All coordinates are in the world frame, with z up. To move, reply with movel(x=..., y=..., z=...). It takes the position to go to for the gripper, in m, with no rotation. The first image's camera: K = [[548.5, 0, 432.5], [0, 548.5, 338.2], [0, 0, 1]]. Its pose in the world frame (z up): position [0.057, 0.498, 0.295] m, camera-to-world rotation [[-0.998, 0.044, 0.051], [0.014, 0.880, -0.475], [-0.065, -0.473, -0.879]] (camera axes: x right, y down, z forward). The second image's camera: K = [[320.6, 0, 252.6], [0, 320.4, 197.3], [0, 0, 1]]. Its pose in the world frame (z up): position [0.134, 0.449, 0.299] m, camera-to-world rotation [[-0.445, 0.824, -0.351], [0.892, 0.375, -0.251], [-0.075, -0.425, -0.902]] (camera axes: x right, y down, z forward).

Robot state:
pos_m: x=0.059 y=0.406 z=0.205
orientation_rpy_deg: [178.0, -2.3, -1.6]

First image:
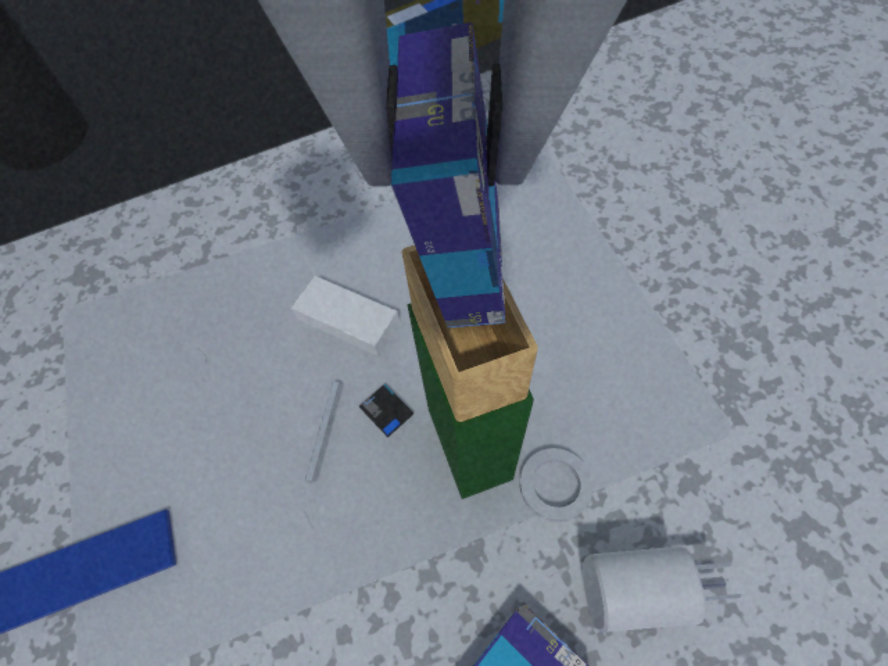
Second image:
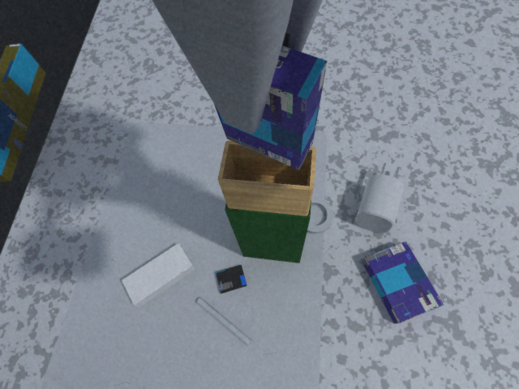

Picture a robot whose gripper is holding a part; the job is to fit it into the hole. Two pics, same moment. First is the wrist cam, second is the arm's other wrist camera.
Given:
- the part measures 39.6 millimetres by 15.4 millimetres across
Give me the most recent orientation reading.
[178.0, -2.3, -1.6]
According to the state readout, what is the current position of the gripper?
x=0.059 y=0.406 z=0.205
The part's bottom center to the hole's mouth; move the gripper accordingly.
movel(x=0.062, y=0.406, z=0.187)
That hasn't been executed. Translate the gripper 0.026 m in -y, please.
movel(x=0.059, y=0.380, z=0.205)
